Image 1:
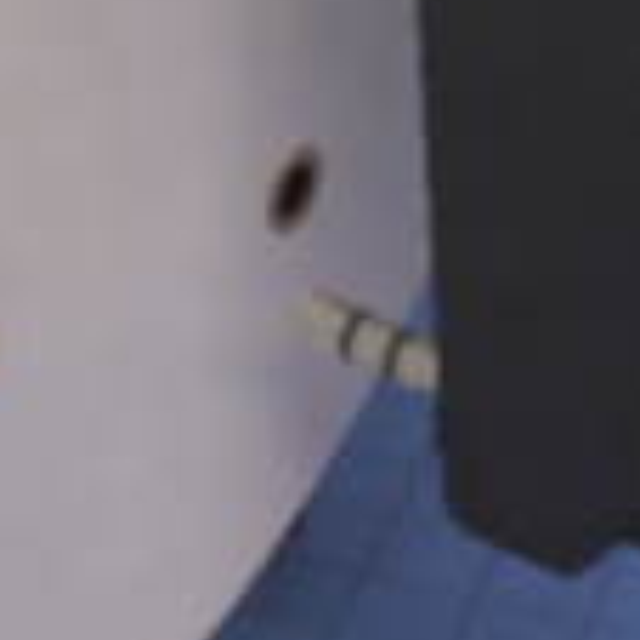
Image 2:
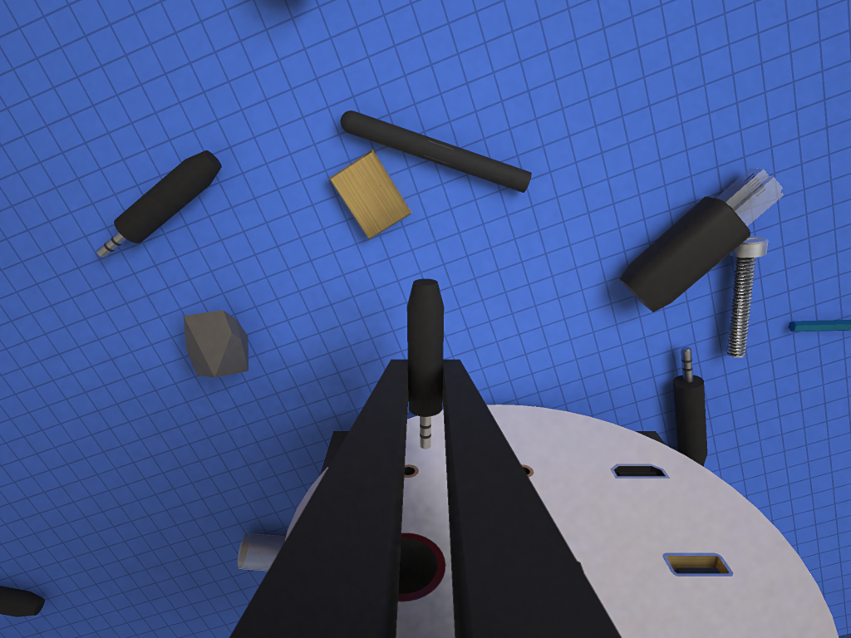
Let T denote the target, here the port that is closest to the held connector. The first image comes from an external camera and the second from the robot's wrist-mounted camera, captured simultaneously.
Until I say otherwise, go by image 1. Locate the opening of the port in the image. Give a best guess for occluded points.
(294, 190)

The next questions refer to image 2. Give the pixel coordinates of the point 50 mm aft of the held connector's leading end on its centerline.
(425, 293)

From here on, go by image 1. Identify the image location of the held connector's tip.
(302, 311)

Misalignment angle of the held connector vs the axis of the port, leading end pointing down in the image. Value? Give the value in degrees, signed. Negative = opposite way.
0.0

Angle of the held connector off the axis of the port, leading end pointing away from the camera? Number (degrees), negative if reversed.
0.0

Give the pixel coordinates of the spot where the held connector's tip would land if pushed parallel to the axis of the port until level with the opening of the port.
(240, 284)

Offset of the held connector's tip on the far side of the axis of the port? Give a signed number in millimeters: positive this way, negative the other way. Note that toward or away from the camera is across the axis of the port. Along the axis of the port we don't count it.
-1.8

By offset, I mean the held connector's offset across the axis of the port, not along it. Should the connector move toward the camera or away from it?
away

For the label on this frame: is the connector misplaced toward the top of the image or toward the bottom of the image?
Bottom

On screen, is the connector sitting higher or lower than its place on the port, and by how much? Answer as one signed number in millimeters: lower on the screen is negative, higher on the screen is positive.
-7.1 mm

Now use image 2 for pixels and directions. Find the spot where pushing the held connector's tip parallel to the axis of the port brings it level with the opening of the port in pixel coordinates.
(425, 460)

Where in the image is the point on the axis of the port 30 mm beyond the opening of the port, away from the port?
(407, 383)

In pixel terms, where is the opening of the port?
(408, 471)

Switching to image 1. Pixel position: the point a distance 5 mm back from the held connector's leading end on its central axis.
(364, 338)

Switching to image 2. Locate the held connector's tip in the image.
(425, 447)

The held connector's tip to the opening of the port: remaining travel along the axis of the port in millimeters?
5.1 mm
